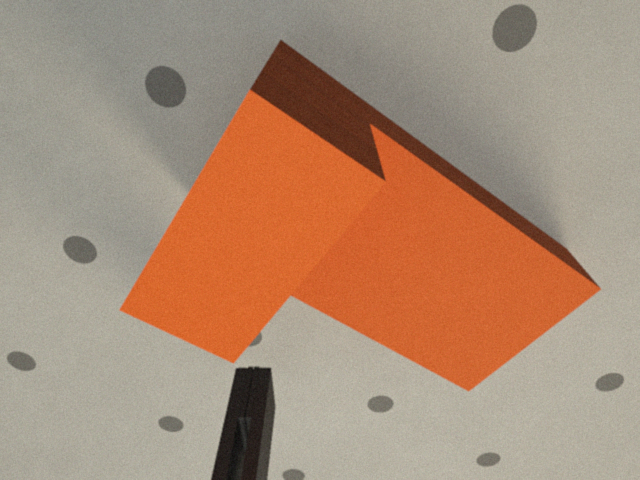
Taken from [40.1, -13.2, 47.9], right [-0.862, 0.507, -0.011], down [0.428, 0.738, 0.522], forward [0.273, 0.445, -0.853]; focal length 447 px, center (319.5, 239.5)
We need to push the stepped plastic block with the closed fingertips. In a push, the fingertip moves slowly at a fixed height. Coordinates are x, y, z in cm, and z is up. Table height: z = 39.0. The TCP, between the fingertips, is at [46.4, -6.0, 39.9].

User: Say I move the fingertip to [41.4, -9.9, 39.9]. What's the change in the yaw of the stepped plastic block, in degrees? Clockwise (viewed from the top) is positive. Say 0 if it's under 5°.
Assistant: 30
